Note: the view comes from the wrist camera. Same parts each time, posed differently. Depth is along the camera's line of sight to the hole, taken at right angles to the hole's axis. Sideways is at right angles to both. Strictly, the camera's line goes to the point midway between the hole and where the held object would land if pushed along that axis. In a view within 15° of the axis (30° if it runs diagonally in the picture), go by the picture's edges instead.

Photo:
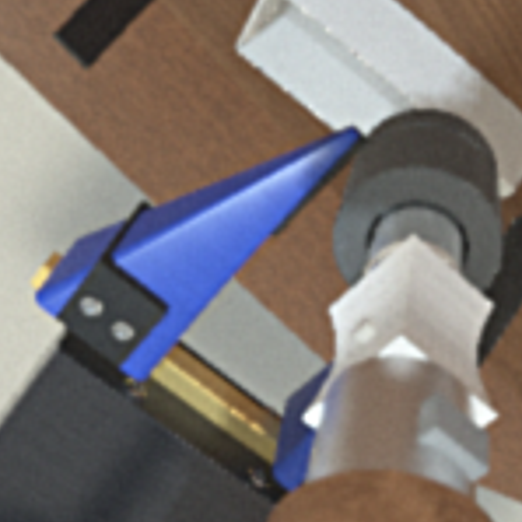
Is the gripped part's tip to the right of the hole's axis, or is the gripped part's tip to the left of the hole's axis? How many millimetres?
0.0 mm
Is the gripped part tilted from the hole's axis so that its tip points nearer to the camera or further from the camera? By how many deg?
0 deg
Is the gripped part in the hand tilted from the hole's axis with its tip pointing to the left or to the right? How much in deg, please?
0 deg
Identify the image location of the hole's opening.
[417, 246]

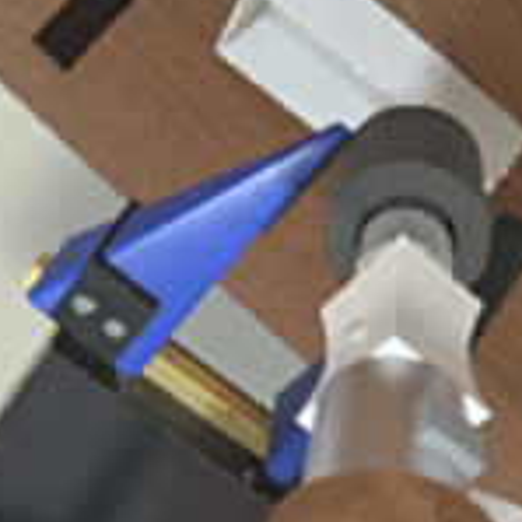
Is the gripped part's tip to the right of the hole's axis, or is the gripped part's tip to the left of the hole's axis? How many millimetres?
0.0 mm
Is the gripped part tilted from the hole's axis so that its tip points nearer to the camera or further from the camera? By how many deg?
0 deg
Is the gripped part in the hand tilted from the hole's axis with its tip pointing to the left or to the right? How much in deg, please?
0 deg
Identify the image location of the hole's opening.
[406, 240]

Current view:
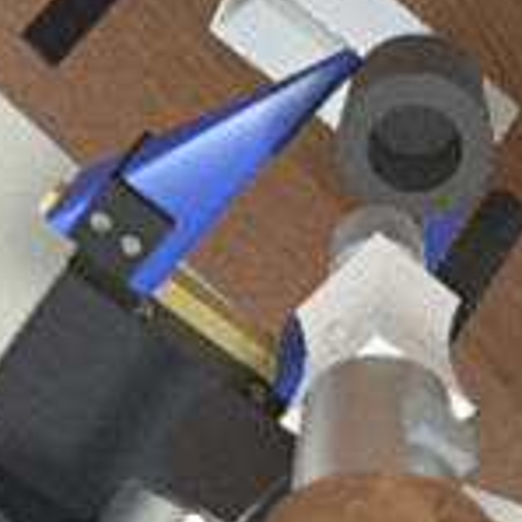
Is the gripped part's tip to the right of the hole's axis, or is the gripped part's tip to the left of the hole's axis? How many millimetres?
Left, 5.3 mm
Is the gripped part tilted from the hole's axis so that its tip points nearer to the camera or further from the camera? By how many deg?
0 deg
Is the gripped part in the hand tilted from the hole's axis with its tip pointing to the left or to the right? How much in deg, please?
Left, 3 deg
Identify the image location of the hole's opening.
[414, 149]

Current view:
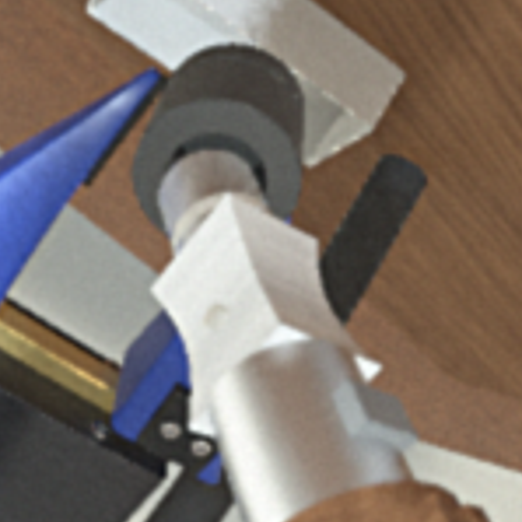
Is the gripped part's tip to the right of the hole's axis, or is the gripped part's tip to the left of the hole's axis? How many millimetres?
Left, 1.2 mm
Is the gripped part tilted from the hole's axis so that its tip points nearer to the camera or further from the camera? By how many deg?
Nearer, 3 deg
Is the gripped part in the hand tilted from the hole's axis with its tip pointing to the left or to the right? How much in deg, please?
Left, 19 deg
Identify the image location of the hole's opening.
[215, 180]

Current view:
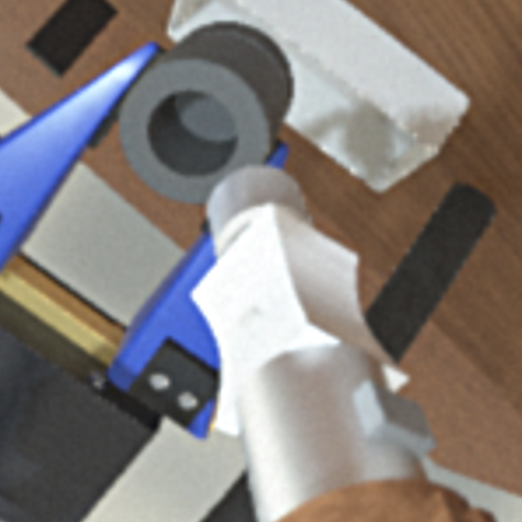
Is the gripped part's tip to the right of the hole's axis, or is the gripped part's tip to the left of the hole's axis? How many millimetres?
Right, 15.9 mm
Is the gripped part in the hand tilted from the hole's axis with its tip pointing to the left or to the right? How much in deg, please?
Left, 20 deg
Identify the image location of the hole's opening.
[191, 134]
